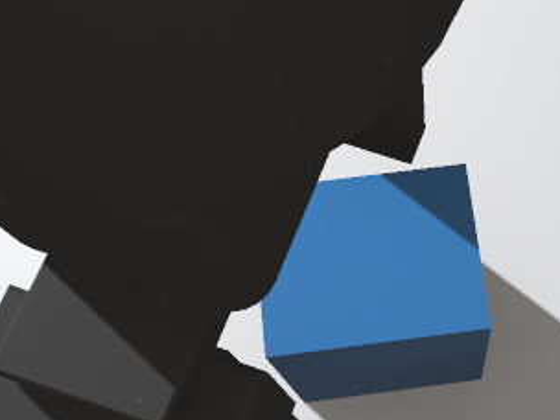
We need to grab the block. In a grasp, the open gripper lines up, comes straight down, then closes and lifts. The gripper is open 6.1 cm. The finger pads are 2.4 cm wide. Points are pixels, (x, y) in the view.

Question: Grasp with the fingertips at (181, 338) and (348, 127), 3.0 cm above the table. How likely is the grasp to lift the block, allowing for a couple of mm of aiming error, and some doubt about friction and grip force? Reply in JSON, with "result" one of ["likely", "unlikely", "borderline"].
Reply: {"result": "unlikely"}
